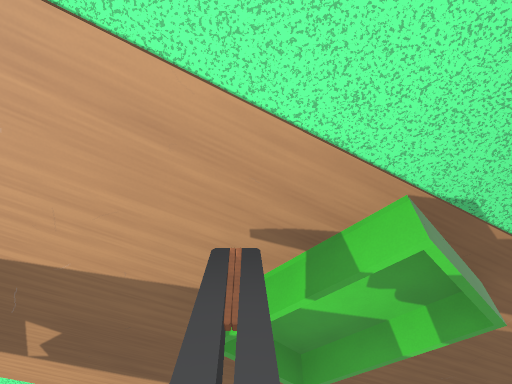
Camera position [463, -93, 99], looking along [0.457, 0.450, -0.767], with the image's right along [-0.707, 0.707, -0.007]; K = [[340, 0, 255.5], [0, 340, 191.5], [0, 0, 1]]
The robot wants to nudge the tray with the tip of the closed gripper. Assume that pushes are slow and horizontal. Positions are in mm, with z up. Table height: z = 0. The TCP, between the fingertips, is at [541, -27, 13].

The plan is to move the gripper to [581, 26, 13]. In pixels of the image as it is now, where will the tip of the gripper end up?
[260, 334]

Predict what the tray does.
It slides, and turns counterclockwise by about 30° (seen from above).
